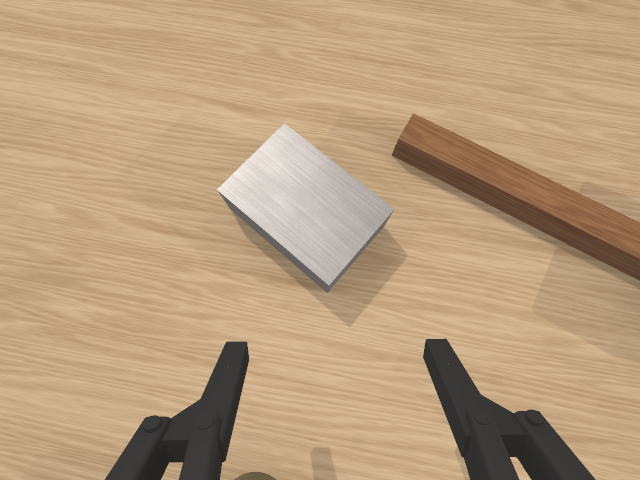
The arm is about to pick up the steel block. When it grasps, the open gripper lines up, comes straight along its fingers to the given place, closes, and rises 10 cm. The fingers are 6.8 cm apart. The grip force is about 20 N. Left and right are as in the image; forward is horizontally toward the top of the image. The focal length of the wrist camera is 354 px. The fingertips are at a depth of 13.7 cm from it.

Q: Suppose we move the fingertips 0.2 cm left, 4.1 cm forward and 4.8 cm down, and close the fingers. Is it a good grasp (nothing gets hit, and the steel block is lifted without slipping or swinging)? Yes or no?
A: No

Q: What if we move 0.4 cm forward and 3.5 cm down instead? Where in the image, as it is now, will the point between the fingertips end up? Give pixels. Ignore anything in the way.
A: (332, 339)

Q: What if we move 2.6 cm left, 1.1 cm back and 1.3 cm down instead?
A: (272, 375)
